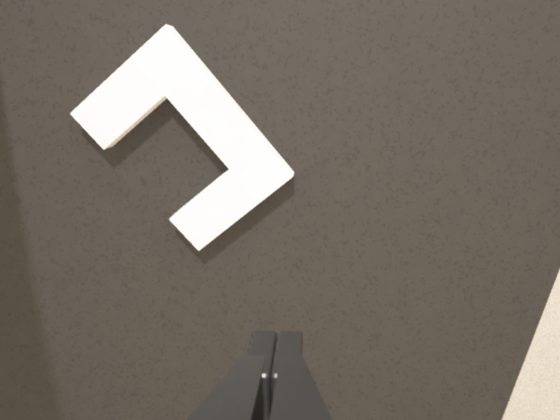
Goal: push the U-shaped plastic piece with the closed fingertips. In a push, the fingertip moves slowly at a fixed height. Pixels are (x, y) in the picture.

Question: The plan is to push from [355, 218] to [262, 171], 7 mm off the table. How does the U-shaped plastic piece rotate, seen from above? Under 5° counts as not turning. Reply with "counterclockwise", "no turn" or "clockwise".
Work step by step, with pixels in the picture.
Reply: In the picture, it goes mostly left.
The center of mass is at [194, 137].
The push's line passes through the center of mass.
Pushing left, through the center of mass, slides it with almost no turn.
Answer: no turn
